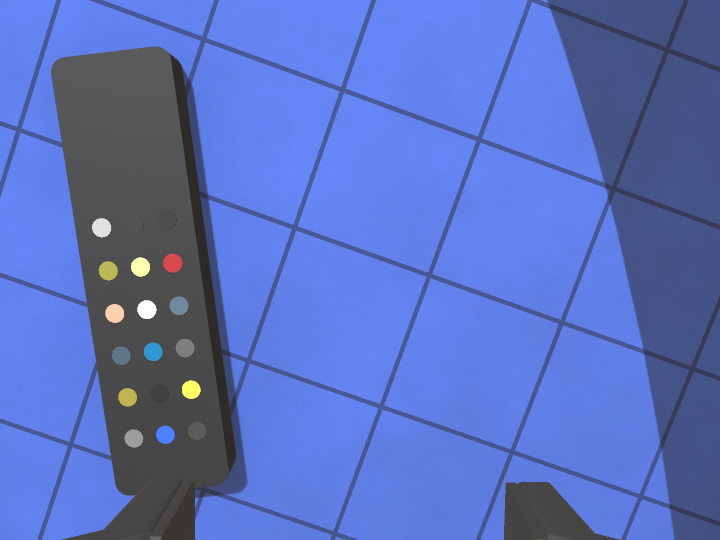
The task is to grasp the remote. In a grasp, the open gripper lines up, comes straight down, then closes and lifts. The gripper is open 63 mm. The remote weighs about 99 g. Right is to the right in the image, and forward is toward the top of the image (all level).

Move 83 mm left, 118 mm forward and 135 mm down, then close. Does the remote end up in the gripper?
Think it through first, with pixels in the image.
Open fingertips: [43, 56] and [213, 59]
Their height above the table: 7 mm
Way in: clear.
The fingers overlap it by 10 mm from their tips.
Width at the pads: 43 mm
Once gripped, the pads press on it head-on.
Weight: about 99 g
Center of mass: [148, 275], 79 mm horizontally from the middle of where it's gripped
The pads can hold that.
Answer: Yes.
